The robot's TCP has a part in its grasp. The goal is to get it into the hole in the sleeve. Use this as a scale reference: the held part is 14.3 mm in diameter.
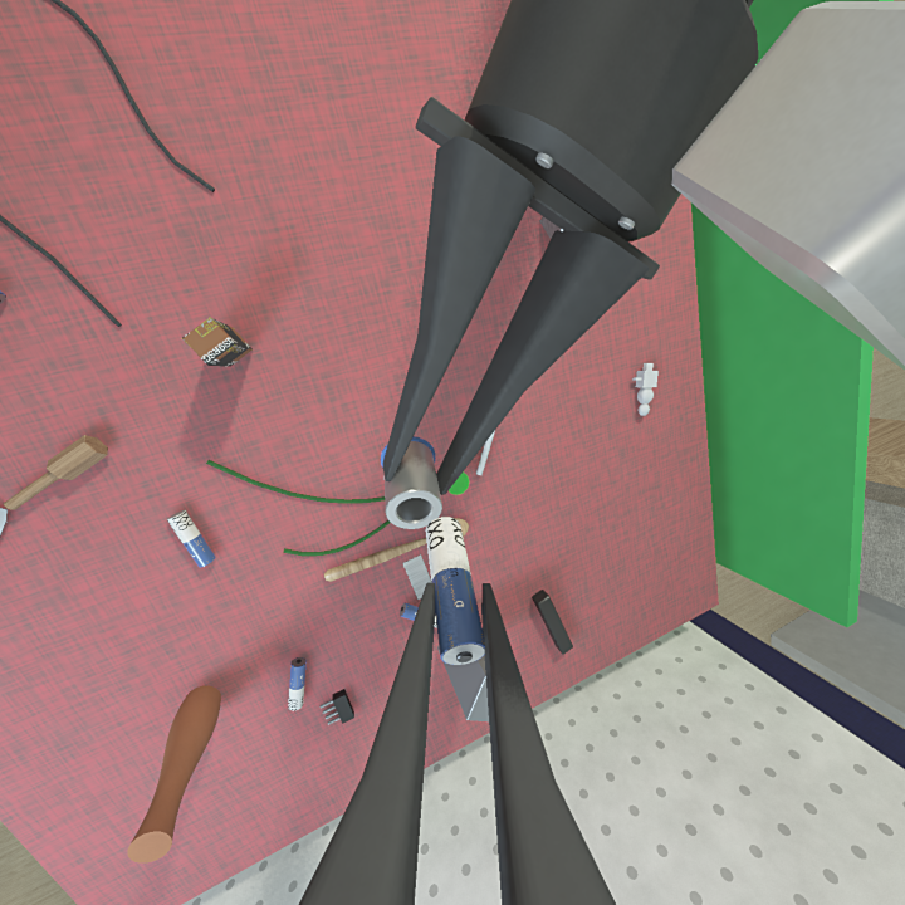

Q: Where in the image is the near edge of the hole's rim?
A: (412, 499)
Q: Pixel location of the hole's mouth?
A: (414, 510)
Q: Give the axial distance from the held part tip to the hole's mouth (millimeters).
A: 13.9 mm
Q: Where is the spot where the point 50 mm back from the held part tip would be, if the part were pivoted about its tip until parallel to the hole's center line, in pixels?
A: (466, 655)
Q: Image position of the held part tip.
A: (443, 528)
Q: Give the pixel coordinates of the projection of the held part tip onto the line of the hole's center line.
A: (417, 536)
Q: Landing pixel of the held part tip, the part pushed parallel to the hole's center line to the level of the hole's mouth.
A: (438, 503)
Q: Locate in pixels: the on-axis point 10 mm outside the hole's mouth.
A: (416, 528)
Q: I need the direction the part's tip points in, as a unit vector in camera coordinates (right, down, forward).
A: [-0.14, -0.61, 0.78]
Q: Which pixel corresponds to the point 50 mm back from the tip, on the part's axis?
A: (463, 654)
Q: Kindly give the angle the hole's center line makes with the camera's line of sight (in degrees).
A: 47.8°
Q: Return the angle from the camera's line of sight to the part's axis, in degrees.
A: 49.8°
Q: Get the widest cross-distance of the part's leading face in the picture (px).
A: 35 px
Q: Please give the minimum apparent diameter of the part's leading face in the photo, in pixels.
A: 23 px
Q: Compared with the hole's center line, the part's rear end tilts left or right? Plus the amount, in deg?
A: left, 0.8°
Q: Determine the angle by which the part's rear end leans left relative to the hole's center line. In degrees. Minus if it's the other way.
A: +0.8
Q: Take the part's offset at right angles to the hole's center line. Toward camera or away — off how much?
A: 2.3 mm toward the camera.
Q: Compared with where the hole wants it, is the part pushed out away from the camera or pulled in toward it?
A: Pulled in
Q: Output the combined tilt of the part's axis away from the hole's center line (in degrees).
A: 1.4°
